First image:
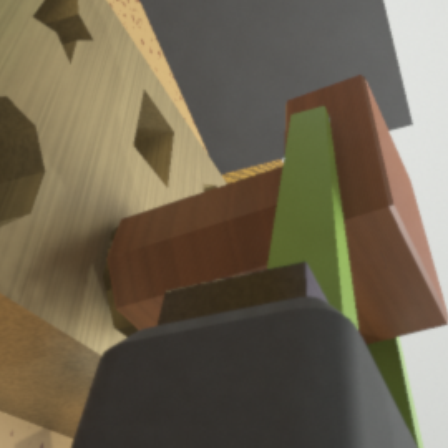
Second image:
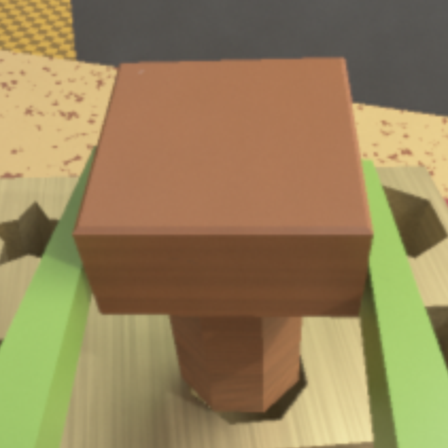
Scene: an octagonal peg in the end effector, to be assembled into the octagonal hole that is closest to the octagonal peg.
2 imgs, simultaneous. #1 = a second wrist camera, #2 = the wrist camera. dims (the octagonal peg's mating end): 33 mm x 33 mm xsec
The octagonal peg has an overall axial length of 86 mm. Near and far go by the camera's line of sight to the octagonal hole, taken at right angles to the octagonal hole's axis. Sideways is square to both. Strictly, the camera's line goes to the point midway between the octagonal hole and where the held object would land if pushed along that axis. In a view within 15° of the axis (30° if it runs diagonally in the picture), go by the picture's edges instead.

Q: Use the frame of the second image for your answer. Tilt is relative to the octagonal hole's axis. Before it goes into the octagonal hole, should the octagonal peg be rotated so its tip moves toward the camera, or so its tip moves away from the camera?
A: It should be rotated so its tip moves toward the camera.
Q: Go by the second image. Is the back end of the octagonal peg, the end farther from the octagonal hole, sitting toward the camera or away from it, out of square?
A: Toward the camera
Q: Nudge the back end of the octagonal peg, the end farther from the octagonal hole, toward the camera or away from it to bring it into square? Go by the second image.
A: Away from it
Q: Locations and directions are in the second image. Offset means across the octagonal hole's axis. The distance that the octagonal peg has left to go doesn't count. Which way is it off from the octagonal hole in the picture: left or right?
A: Left
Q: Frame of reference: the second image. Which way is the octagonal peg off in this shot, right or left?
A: It's off to the left.
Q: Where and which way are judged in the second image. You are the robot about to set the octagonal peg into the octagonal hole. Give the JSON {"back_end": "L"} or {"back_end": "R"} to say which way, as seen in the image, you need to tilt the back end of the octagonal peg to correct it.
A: {"back_end": "R"}
